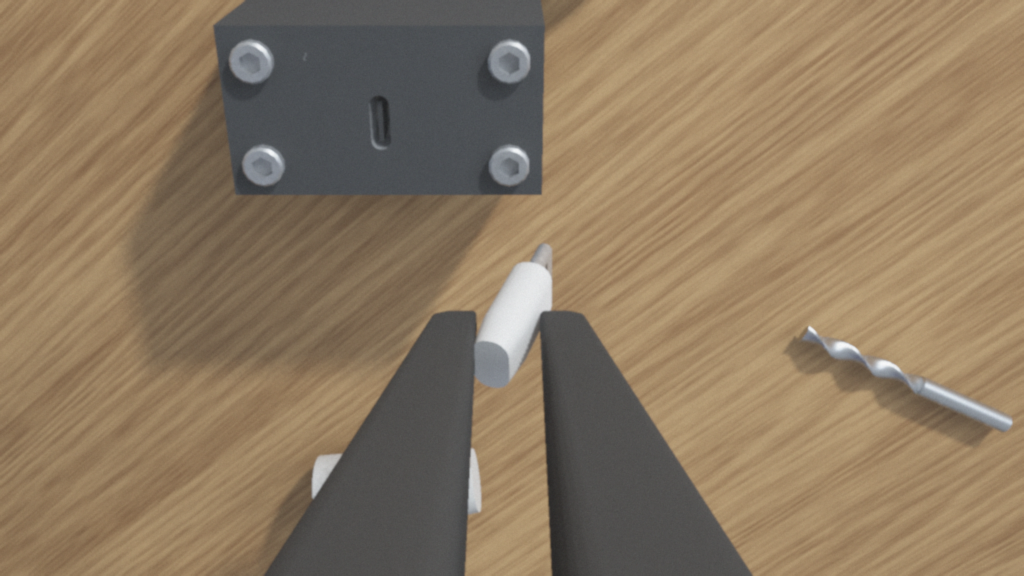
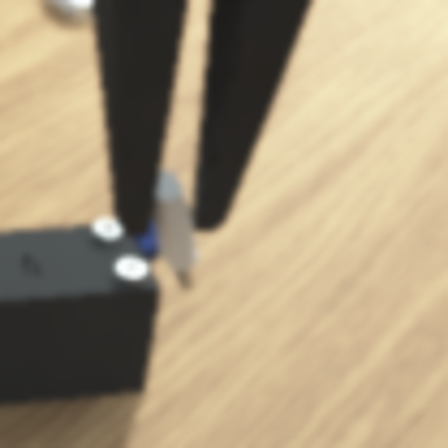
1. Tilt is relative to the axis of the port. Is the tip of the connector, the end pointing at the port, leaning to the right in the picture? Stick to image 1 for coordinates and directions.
Yes
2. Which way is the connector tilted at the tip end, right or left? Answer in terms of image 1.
Right
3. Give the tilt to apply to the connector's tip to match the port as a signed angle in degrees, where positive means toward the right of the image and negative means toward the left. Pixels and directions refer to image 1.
-17°
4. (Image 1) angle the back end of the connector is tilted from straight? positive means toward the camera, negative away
-12°
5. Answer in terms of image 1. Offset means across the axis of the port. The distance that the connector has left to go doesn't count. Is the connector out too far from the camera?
Yes
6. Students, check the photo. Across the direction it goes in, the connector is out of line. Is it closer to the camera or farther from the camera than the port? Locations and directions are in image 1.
Farther
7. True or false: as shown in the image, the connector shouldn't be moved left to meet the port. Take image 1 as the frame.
False
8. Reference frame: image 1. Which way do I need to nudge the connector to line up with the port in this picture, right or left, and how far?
Left, 29 mm
